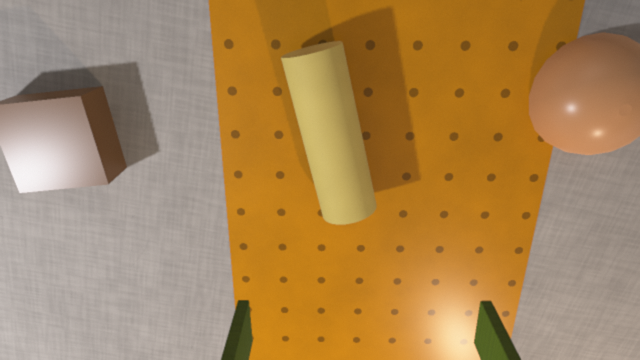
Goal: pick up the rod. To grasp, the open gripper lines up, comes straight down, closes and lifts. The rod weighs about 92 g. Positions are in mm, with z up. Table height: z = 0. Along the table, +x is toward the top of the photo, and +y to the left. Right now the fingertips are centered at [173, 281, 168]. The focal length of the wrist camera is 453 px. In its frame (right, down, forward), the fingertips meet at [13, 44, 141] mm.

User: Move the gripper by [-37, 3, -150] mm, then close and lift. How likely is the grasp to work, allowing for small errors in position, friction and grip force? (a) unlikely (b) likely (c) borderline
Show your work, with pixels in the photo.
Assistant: Open fingertips: [286, 208] and [395, 208]
Their height above the table: 19 mm
Way in: clear.
The fingers overlap it by 17 mm from their tips.
Width at the pads: 36 mm
Once gripped, the pads press on it about 10° from head-on.
Weight: about 92 g
Center of mass: [331, 135], 49 mm horizontally from the middle of where it's gripped
The pads can hold that.
Answer: b

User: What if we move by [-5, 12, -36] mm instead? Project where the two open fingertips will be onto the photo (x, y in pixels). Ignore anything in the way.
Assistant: [235, 267] and [415, 267]

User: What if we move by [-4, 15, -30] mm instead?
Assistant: [225, 276] and [411, 276]

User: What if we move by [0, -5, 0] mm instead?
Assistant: [266, 320] and [491, 321]

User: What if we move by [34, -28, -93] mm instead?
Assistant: [337, 129] and [487, 128]

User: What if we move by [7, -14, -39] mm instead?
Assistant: [301, 238] and [484, 238]

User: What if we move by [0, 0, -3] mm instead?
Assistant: [252, 314] and [473, 315]

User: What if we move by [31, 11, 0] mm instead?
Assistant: [204, 233] and [451, 233]
